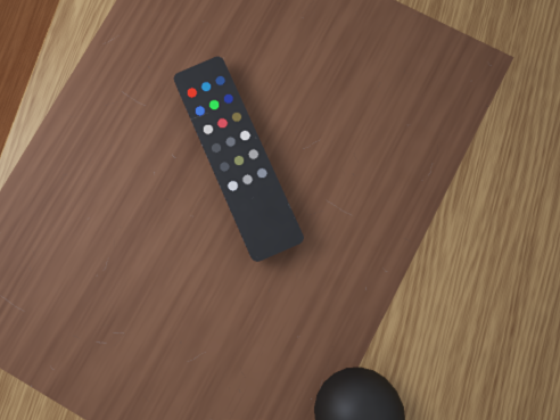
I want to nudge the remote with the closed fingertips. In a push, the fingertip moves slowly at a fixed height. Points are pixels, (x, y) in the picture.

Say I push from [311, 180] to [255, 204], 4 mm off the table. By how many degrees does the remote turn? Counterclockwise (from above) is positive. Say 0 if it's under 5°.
-21
